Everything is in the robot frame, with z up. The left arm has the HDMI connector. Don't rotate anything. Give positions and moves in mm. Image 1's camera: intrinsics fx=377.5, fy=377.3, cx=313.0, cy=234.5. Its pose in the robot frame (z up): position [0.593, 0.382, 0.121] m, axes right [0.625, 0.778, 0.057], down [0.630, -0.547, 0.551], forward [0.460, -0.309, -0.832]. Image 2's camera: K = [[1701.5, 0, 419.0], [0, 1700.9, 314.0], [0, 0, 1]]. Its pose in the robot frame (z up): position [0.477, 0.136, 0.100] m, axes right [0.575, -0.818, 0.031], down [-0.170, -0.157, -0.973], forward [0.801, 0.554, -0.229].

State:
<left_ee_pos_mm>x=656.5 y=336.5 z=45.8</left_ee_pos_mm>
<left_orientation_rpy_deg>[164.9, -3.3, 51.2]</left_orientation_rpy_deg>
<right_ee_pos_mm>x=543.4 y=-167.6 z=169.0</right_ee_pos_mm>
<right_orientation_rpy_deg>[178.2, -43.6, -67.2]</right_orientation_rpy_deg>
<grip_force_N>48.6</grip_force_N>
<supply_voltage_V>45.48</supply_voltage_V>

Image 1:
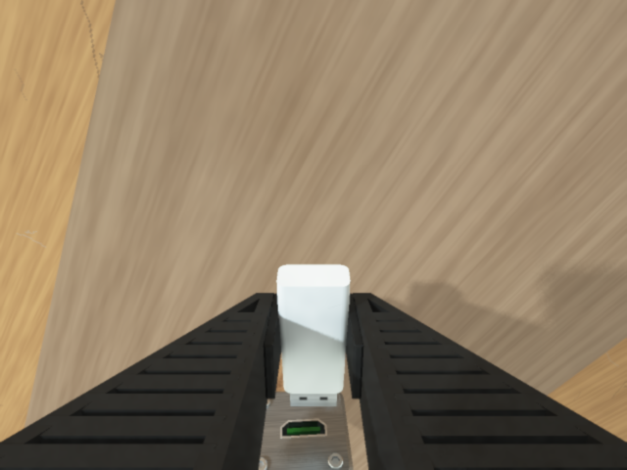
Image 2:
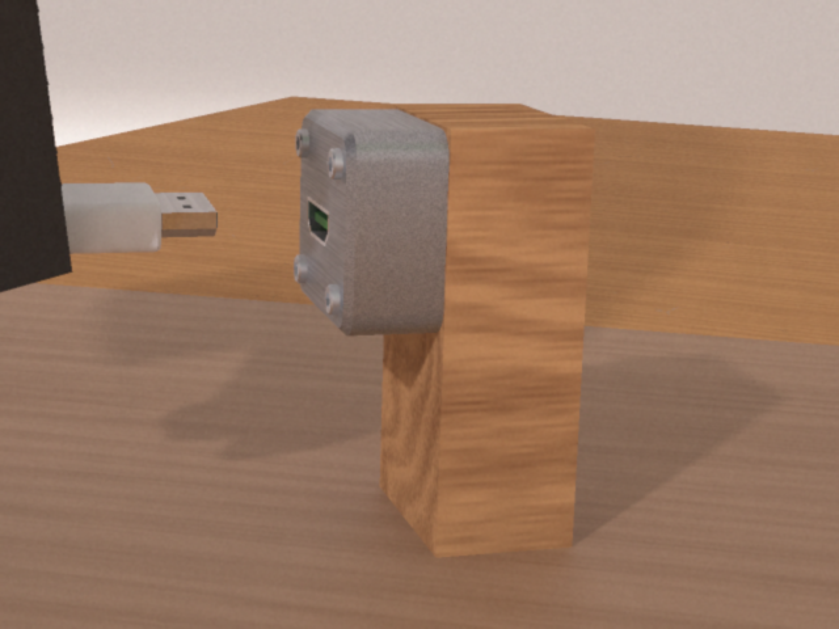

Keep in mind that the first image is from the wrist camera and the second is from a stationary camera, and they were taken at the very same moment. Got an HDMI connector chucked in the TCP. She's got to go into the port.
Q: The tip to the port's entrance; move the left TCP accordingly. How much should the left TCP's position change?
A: x=11.1 y=-13.2 z=-0.8
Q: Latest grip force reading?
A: 48.6 N
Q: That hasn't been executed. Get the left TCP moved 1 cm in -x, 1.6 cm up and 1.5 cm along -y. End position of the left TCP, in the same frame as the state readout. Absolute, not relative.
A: x=646.5 y=321.5 z=61.8
